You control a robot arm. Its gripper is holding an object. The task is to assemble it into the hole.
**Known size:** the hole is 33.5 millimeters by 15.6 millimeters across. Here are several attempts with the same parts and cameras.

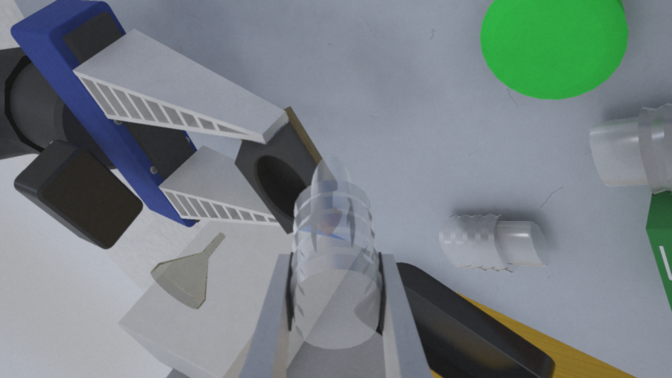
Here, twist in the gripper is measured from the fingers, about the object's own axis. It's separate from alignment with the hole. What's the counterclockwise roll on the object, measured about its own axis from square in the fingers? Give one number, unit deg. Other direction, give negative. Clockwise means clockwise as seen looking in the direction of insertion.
0
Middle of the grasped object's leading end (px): [331, 191]

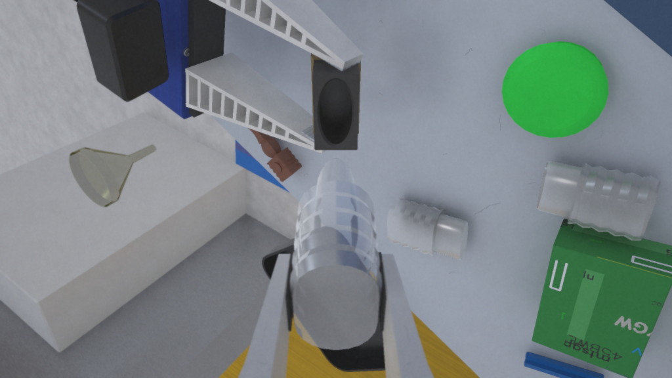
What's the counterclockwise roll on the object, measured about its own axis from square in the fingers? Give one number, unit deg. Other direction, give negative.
0
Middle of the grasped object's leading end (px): [336, 195]

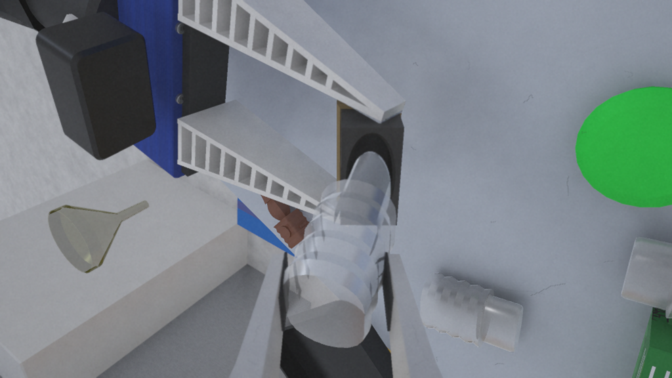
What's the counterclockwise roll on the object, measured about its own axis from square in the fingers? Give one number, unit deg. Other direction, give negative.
2
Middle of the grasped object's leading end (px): [371, 186]

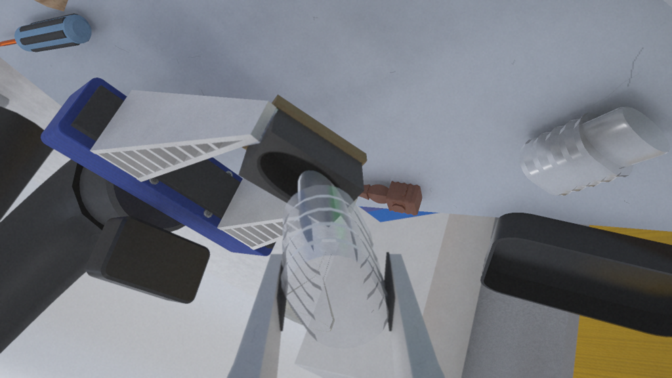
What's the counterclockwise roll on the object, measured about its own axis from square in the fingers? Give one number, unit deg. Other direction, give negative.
25
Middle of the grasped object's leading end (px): [325, 204]

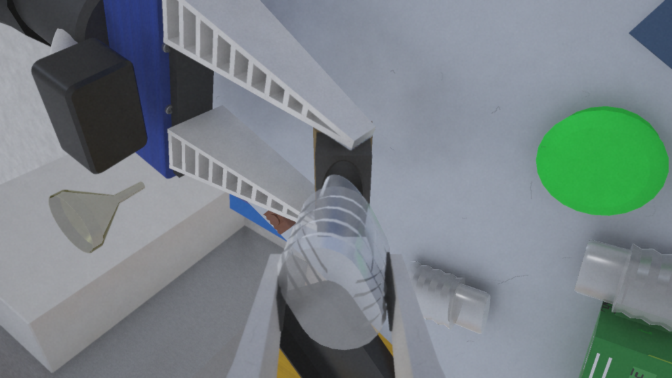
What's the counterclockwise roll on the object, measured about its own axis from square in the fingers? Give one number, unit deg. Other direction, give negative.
27
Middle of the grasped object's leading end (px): [350, 211]

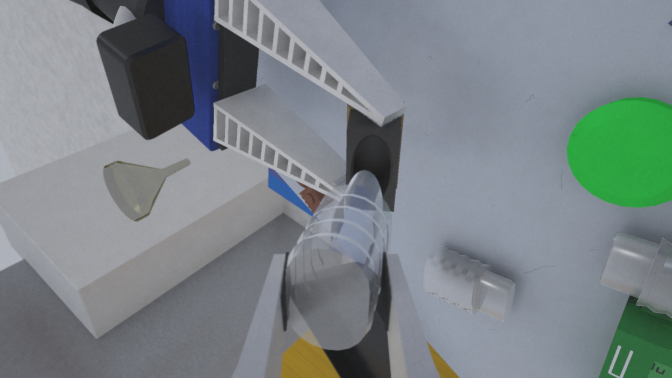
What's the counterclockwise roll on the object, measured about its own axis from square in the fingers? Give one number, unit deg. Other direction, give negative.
-2
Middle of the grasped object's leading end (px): [363, 209]

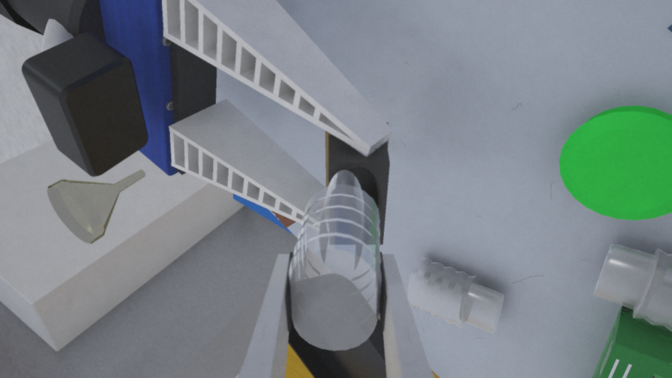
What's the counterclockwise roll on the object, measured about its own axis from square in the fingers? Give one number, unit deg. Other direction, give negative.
0
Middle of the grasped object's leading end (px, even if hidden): [344, 208]
